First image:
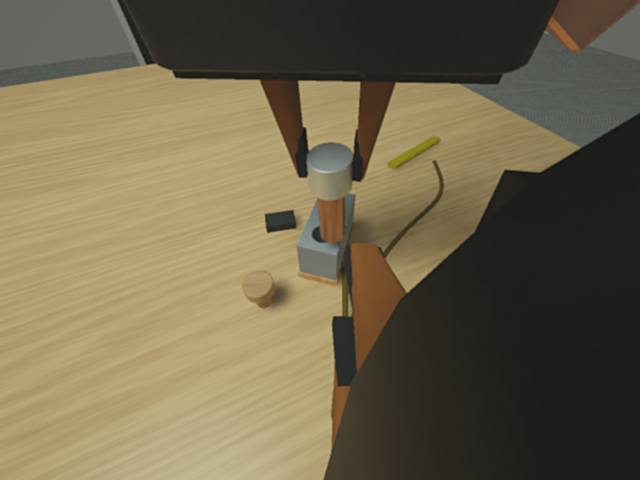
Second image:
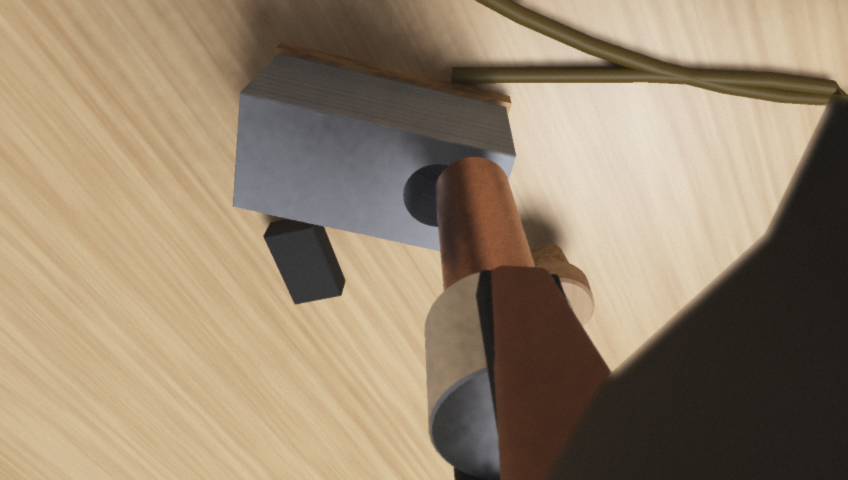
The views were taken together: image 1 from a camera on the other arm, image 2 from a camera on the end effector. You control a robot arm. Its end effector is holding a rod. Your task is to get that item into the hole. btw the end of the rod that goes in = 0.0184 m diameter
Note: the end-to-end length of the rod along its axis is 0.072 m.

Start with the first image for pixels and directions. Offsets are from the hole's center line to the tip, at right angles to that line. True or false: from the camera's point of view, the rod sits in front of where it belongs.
True

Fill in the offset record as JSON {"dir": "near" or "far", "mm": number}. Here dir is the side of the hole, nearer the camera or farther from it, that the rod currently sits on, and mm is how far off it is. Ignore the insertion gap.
{"dir": "near", "mm": 9}

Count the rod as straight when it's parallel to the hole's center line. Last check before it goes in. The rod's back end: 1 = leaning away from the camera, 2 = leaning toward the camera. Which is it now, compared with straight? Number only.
2

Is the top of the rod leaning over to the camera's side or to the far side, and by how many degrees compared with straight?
To the camera's side, 4 degrees.
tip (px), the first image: [332, 233]
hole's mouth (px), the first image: [323, 234]
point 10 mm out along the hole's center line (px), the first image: [322, 225]
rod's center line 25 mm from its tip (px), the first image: [331, 211]
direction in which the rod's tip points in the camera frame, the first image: [0.06, 0.59, 0.81]
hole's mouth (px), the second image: [438, 196]
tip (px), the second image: [472, 190]
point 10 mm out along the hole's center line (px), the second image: [437, 214]
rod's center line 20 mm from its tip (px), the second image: [480, 234]
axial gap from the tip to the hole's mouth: 12 mm
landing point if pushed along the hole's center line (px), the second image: [471, 170]
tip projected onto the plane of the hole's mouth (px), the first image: [332, 242]

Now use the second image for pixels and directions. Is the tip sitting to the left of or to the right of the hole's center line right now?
right

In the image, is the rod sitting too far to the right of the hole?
Yes
